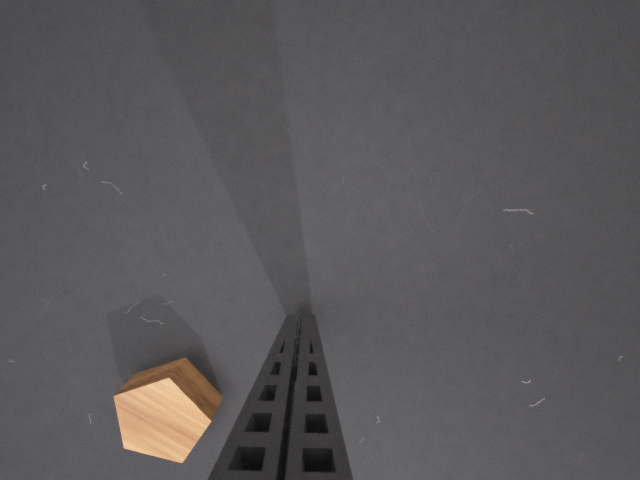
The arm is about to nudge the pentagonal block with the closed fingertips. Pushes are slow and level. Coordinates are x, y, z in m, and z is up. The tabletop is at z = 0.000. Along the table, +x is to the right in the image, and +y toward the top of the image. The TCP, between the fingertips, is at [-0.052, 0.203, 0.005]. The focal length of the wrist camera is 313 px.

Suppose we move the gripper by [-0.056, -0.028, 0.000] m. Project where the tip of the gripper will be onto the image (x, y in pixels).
[166, 387]

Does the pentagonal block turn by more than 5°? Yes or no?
Yes
